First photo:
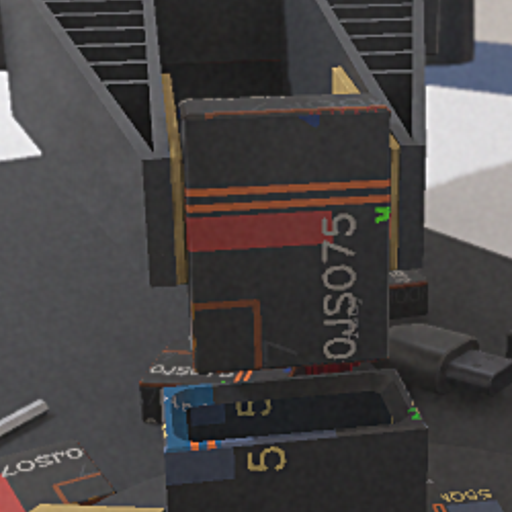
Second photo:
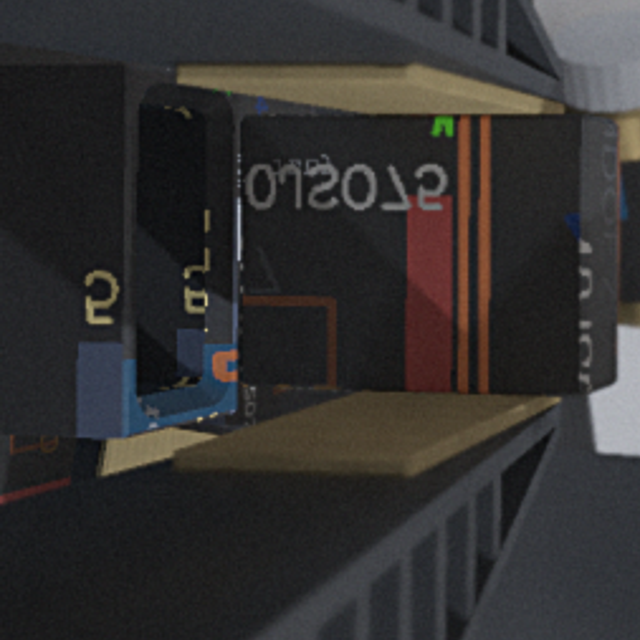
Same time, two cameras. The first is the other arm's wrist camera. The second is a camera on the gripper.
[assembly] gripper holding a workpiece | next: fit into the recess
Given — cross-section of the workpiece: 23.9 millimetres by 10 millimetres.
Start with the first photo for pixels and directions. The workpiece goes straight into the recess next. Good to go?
Yes. It's lined up and straight, so push it straight in.
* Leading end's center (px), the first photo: (288, 353)
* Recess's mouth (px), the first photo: (288, 405)
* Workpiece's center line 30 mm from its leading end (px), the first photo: (283, 117)
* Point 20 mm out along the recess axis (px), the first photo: (284, 256)
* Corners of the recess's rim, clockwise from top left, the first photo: (184, 394), (378, 377), (398, 416), (188, 436)
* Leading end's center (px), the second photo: (265, 249)
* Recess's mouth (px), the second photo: (187, 249)
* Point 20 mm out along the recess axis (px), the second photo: (395, 253)
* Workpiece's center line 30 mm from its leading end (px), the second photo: (586, 254)
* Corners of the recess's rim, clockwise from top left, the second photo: (150, 102), (224, 110), (221, 384), (147, 399)
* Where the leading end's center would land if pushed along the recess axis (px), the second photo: (190, 248)
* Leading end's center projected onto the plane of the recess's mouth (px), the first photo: (289, 406)
